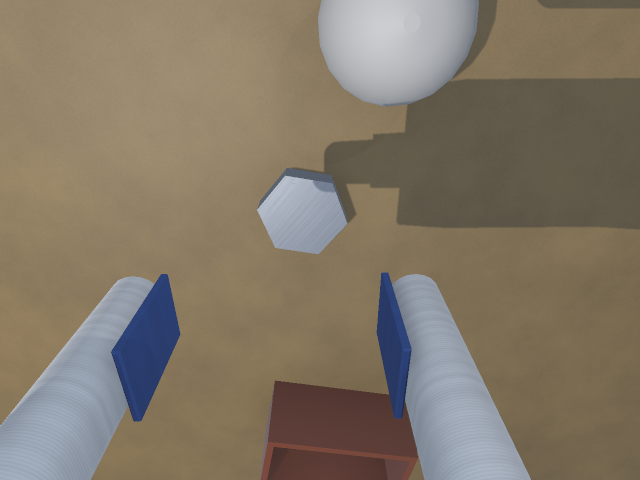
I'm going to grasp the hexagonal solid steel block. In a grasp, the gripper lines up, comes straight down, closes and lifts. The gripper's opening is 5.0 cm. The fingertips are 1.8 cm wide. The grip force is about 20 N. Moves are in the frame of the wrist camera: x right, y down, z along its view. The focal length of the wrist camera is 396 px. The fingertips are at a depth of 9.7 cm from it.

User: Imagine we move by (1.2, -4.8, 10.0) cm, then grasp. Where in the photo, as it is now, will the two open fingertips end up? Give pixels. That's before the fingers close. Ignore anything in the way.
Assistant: (272, 175) and (372, 174)

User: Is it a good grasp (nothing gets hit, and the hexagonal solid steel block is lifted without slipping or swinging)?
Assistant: No.

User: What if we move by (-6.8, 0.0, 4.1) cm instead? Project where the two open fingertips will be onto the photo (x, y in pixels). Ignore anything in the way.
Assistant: (23, 285) and (167, 284)

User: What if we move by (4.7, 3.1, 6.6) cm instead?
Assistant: (346, 353) and (468, 352)
